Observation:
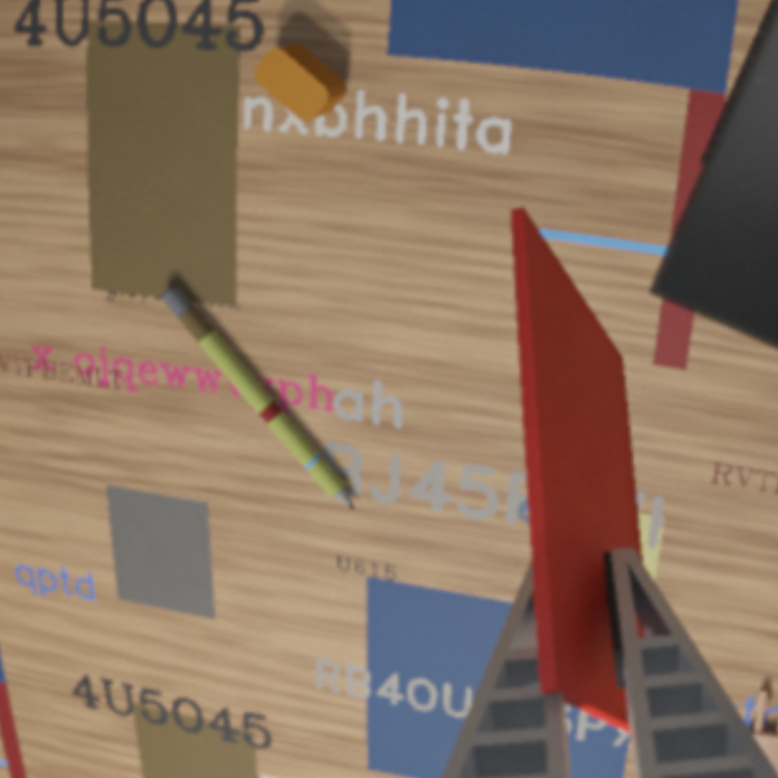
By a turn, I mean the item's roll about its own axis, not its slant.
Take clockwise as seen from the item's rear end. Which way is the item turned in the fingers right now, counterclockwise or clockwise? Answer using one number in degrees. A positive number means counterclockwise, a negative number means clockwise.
16
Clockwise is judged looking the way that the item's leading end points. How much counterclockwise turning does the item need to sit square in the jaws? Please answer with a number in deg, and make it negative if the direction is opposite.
-16
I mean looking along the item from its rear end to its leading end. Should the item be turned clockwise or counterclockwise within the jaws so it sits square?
Clockwise
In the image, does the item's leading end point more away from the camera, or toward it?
Away
